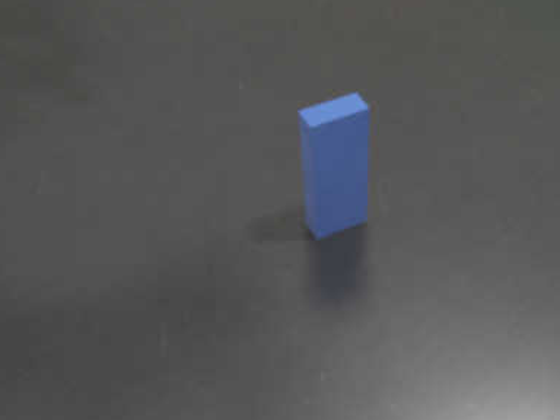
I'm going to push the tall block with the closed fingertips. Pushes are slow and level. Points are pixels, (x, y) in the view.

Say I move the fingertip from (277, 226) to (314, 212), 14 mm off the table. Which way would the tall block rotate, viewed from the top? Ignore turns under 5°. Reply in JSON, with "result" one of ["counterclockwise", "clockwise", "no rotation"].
{"result": "no rotation"}
